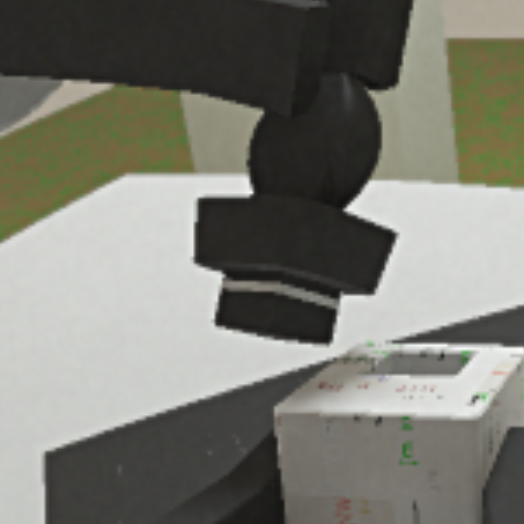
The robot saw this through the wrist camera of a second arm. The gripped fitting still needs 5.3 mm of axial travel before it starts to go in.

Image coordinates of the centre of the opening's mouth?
(419, 361)

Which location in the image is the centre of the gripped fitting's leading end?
(272, 336)

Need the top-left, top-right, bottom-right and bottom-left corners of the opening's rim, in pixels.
(361, 373), (390, 348), (474, 351), (452, 375)

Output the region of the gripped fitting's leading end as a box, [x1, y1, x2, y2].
[215, 326, 328, 346]

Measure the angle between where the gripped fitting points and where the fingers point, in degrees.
77°

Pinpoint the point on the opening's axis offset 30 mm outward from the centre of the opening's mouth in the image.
(415, 165)

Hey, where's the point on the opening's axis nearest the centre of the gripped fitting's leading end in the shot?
(418, 328)

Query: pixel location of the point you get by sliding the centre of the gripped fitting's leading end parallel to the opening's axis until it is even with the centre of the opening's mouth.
(274, 369)

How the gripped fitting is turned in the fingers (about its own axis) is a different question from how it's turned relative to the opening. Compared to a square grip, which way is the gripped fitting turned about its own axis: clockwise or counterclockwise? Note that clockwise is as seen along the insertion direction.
Clockwise

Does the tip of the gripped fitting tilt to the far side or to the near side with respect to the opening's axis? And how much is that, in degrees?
Near side, 17°

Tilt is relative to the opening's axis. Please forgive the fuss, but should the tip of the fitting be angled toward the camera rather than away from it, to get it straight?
No

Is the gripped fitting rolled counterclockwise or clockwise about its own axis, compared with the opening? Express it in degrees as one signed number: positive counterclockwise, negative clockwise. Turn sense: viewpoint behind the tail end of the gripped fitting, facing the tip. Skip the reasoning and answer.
-23

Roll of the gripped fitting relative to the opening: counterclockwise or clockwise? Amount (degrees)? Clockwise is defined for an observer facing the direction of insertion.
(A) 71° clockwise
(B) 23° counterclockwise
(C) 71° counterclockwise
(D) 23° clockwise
D

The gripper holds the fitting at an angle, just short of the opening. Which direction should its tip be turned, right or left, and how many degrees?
Right, 14 degrees

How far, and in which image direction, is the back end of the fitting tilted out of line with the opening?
14° to the right
